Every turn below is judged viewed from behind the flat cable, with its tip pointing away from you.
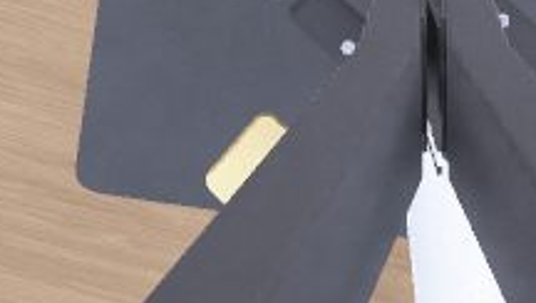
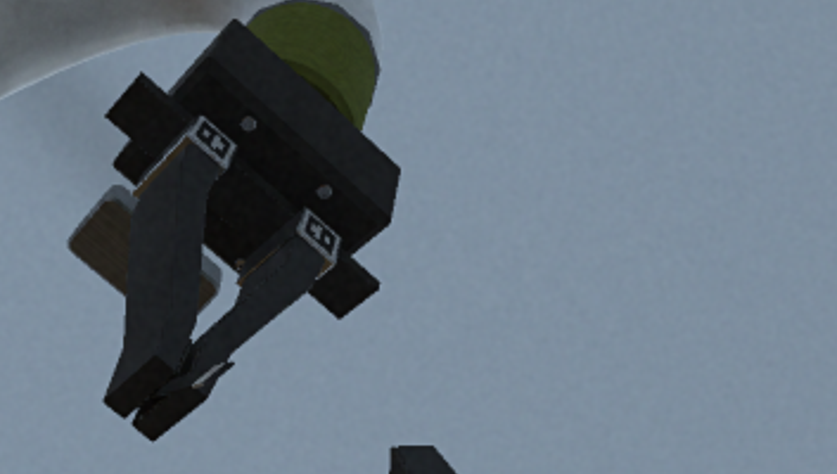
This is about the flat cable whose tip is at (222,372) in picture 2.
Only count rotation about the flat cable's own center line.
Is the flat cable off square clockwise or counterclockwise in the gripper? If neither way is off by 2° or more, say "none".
Counterclockwise
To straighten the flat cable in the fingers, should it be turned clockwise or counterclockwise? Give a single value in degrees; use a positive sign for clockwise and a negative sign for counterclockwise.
15
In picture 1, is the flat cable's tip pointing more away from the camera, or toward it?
Away
